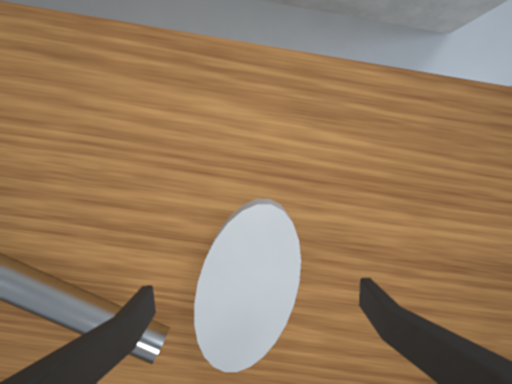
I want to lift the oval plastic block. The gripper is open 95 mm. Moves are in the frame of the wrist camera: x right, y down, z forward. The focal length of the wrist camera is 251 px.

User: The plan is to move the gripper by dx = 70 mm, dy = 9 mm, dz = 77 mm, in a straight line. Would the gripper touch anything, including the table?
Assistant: Yes

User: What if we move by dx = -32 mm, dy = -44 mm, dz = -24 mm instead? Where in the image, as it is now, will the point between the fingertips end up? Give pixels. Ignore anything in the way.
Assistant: [171, 203]

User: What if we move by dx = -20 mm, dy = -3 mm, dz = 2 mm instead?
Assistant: [215, 287]

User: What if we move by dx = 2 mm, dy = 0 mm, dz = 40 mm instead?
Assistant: [259, 269]

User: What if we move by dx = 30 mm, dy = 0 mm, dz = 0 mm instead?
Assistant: [321, 296]

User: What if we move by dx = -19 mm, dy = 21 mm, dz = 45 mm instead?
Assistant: [227, 299]

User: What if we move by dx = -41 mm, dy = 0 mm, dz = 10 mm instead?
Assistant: [175, 287]

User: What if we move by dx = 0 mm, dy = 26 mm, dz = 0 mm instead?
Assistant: [257, 351]

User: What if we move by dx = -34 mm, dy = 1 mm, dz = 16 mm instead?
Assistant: [193, 284]
